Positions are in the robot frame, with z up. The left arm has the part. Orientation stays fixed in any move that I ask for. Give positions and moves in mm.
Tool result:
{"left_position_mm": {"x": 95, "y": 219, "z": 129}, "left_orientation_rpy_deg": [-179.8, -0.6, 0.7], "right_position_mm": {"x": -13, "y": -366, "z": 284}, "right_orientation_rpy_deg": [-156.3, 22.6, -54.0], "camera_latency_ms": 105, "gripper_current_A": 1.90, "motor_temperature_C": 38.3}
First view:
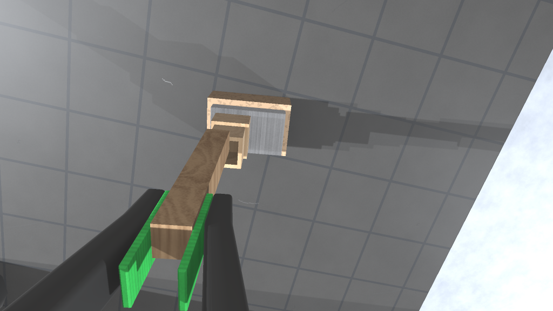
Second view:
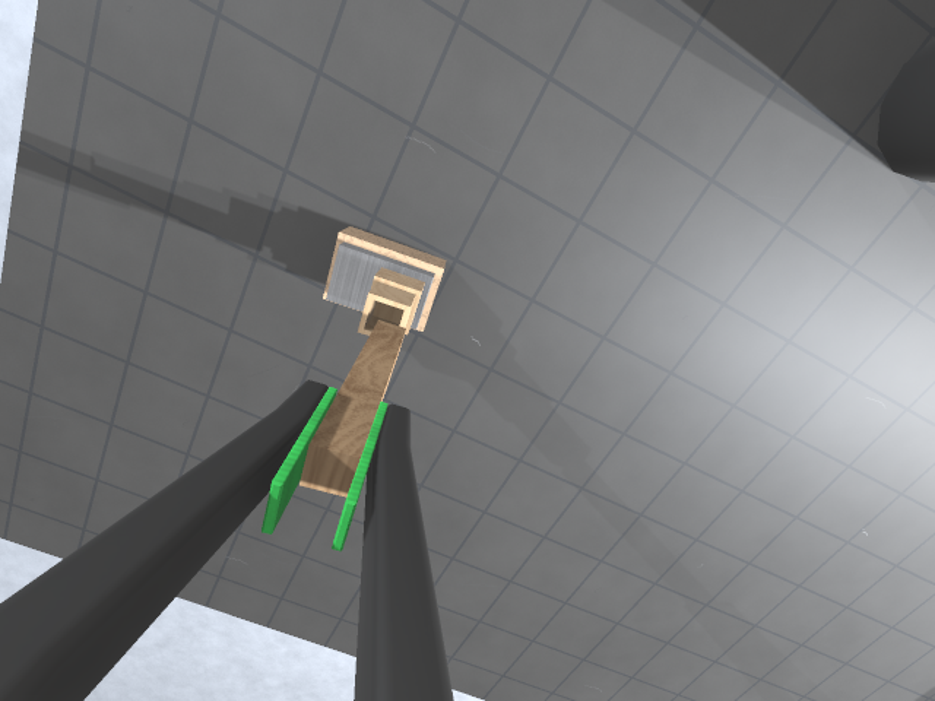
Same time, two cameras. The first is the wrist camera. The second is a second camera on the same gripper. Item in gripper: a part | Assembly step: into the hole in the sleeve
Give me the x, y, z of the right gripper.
{"x": -13, "y": -366, "z": 284}
